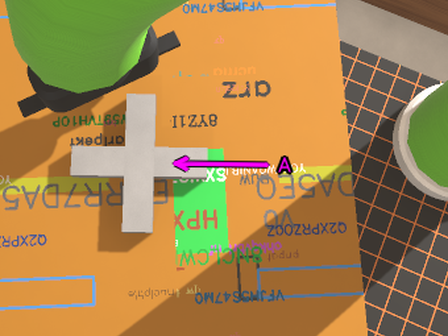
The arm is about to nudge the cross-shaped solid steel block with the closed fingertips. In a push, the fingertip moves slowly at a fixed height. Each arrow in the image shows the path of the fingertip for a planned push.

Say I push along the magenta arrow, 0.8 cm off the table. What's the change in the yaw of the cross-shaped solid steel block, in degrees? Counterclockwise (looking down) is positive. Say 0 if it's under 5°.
0
